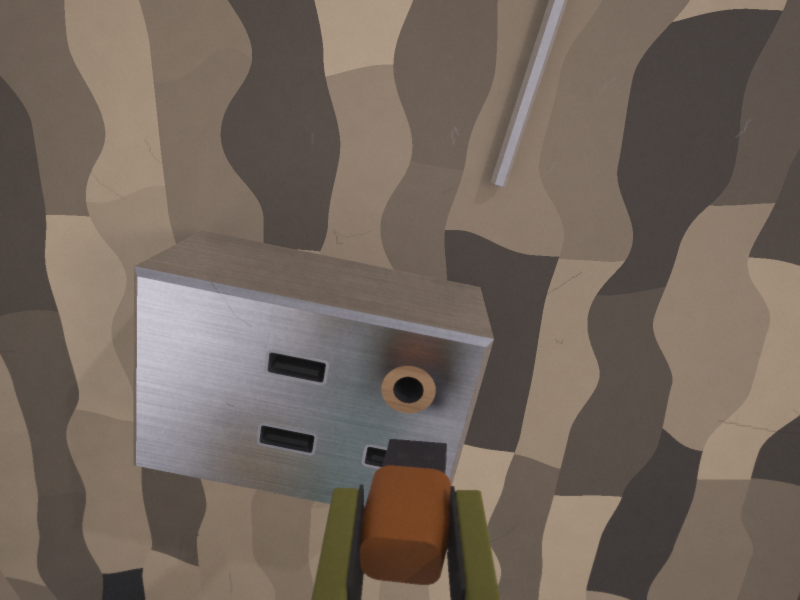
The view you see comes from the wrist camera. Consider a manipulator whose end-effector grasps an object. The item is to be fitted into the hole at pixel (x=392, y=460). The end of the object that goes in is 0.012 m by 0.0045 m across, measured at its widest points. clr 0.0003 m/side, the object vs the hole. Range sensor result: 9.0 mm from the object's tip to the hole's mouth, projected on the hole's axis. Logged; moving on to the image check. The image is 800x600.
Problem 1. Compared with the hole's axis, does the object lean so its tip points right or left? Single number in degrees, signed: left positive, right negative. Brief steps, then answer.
Tip at (417, 449)
20 mm back along its center line: (407, 518)
If it were straight, that would be at (414, 522)
The difference has a component of 7.7 px left
At about 5.83 px/mm, that's 7.7 / 5.83 = 1.3 mm
Its rear end leans asin(1.3 / 20) = 4° that way, so its tip points right
Answer: -4
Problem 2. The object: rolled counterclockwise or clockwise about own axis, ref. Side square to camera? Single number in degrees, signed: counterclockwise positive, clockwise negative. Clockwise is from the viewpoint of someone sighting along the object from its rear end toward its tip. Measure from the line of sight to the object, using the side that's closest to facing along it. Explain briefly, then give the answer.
Across its tip, its midline runs from (389, 447) to (446, 451)
Square to the camera, that would run from (389, 444) to (446, 454)
So it's rolled about 7° counterclockwise
Answer: 7
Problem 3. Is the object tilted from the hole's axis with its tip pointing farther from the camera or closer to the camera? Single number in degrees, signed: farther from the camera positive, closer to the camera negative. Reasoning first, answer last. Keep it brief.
Tip at (417, 449)
20 mm back along its center line: (407, 518)
If it were straight, that would be at (414, 522)
The difference has a component of 2.4 px closer to the camera
At about 4.56 px/mm, that's 2.4 / 4.56 = 0.5 mm
Its rear end leans asin(0.5 / 20) = 1° that way, so its tip points farther from the camera
Answer: 1
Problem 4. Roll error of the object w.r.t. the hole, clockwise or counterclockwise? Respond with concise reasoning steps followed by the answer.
Across its tip, its midline runs from (389, 447) to (446, 451)
Matched to the hole, that would run from (389, 442) to (446, 456)
So it's rolled about 11° counterclockwise
Answer: Counterclockwise
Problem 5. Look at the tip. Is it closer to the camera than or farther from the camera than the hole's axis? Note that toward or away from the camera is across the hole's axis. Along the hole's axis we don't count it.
Closer
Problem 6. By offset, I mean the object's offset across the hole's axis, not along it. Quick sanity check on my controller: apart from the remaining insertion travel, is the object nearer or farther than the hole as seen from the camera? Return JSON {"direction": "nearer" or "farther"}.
{"direction": "nearer"}
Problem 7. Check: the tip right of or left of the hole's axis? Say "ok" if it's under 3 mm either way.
Right
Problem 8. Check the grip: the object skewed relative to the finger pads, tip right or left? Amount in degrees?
6 degrees right
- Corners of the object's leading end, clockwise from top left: (389, 437), (447, 442), (446, 460), (389, 456)
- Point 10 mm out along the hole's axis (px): (388, 490)
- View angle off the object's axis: 35 degrees
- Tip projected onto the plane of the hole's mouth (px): (419, 424)
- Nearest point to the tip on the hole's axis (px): (389, 486)
